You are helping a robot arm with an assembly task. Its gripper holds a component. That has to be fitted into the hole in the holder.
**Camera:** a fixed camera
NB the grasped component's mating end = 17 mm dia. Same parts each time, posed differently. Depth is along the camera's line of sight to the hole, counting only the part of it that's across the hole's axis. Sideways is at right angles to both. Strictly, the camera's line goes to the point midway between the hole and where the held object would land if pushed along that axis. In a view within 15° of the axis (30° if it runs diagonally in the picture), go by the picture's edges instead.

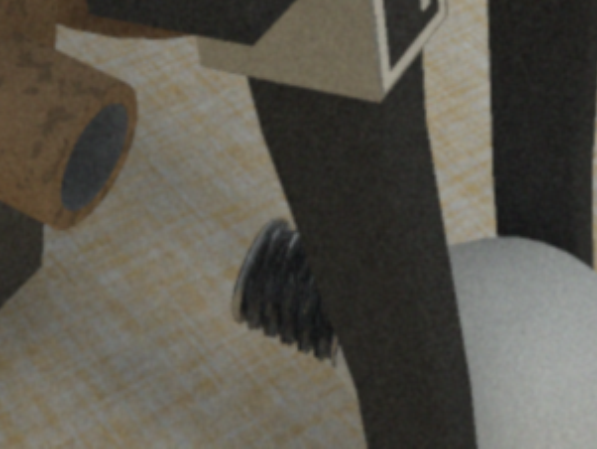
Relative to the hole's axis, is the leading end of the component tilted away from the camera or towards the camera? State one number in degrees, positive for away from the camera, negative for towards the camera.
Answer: -2
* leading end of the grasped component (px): (255, 267)
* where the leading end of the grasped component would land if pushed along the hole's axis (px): (93, 185)

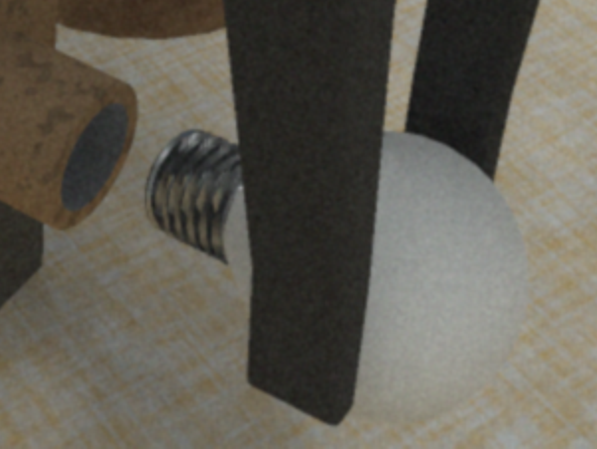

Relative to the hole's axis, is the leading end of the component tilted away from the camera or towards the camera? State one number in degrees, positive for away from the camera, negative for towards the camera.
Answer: 18
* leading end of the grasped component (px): (180, 179)
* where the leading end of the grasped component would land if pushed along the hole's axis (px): (114, 146)

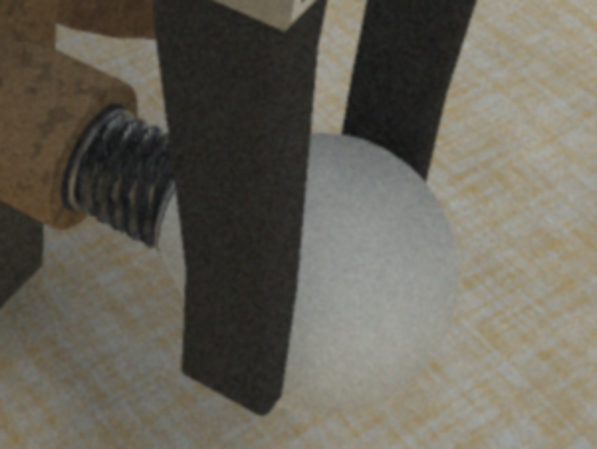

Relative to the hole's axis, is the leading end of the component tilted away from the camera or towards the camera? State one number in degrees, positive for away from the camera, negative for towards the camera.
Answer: 0
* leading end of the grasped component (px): (96, 157)
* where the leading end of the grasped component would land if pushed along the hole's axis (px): (95, 157)
